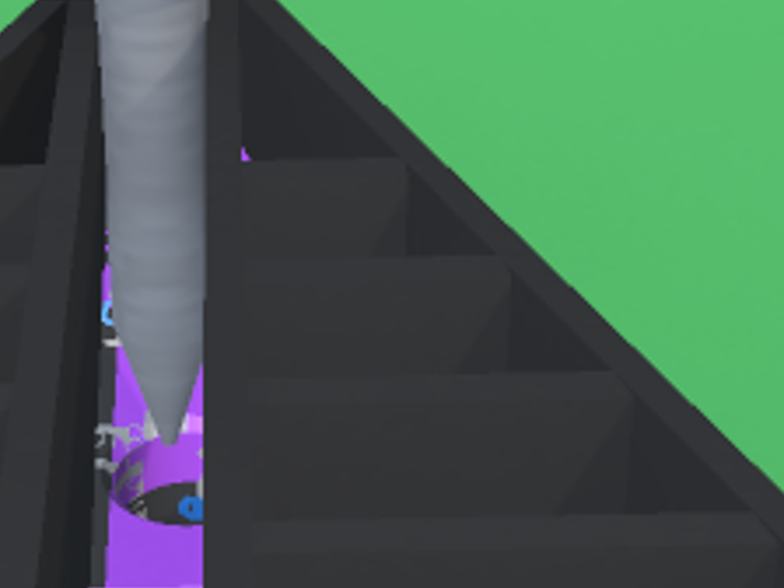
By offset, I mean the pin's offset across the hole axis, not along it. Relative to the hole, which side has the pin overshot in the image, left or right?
Left
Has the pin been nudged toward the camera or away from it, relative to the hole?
Away from it
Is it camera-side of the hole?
No.
